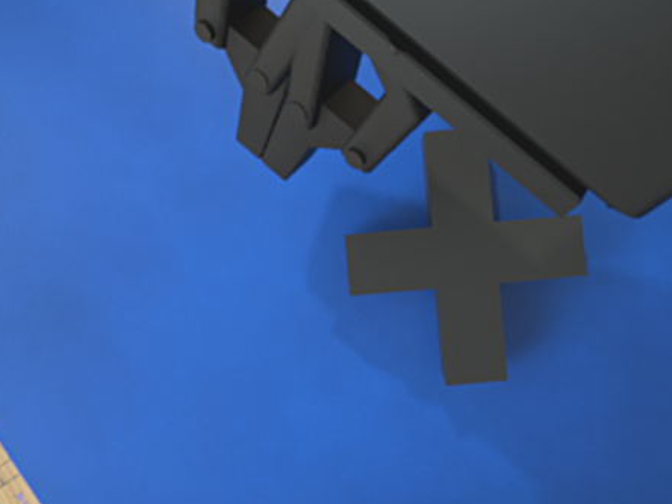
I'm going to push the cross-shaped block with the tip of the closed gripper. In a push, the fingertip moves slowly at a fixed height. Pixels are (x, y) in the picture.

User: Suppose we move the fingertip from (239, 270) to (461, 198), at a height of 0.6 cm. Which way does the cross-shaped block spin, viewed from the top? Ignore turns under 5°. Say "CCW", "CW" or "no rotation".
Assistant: CW
